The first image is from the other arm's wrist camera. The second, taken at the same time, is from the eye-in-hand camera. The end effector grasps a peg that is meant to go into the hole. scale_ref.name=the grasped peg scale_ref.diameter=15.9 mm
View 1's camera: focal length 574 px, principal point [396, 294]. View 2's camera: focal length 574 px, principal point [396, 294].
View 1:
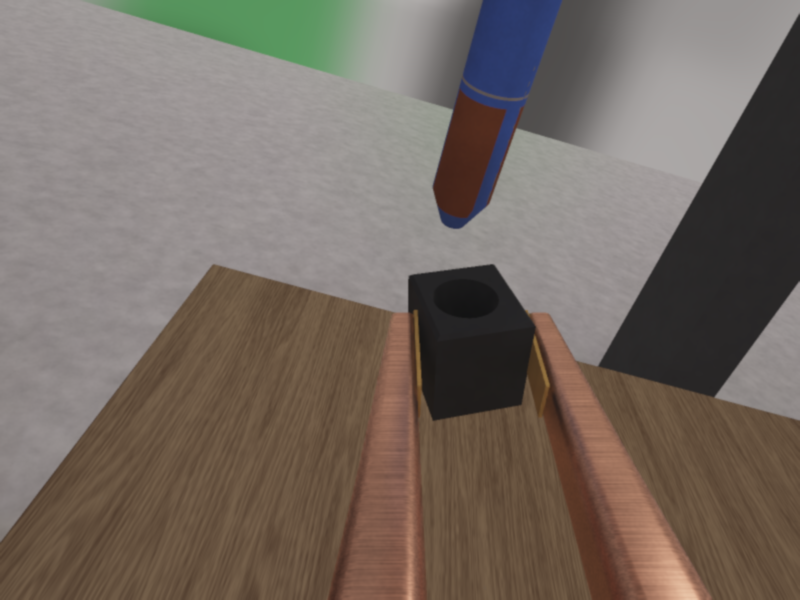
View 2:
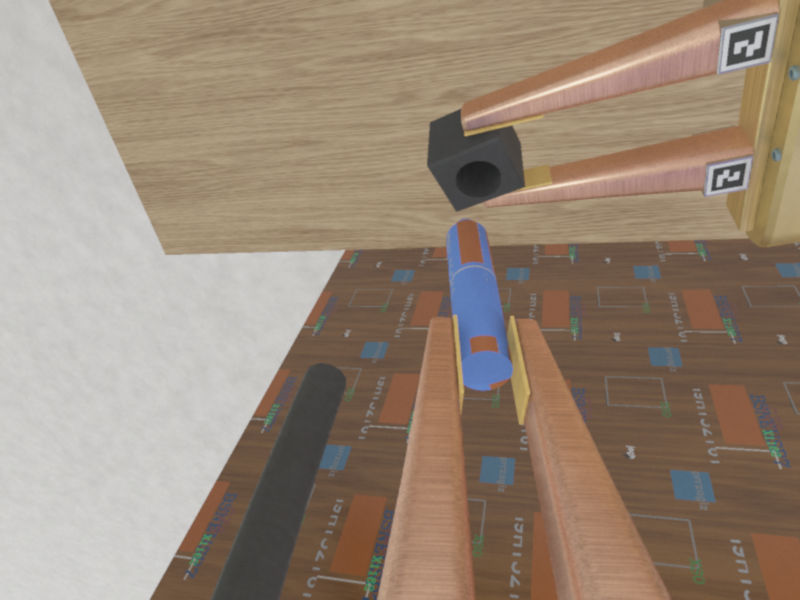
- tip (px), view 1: [452, 221]
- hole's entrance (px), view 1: [465, 297]
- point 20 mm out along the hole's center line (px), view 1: [470, 237]
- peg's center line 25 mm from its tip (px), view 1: [478, 140]
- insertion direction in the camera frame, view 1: [0.00, 0.81, 0.59]
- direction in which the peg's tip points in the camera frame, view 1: [-0.19, 0.72, 0.67]
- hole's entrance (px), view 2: [478, 179]
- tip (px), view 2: [465, 225]
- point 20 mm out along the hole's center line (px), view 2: [479, 212]
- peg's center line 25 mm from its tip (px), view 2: [469, 261]
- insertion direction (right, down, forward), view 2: [0.08, -0.76, 0.64]
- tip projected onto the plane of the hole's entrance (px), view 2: [465, 190]
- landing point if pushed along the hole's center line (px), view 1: [448, 284]

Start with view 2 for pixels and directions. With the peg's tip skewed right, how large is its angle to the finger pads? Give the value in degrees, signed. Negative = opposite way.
0

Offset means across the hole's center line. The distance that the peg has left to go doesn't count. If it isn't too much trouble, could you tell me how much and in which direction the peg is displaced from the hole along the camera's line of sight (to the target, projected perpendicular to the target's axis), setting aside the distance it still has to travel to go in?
5.6 mm away from the camera

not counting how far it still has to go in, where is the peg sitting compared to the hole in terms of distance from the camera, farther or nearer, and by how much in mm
farther, 5.6 mm

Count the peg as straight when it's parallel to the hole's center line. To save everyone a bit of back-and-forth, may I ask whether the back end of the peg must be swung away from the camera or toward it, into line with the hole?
Away

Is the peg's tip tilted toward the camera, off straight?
No.

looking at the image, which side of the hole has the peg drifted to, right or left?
left

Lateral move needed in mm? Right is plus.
5.6 mm

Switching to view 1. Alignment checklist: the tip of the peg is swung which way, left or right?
left

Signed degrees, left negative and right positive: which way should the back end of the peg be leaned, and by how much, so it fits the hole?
-12°
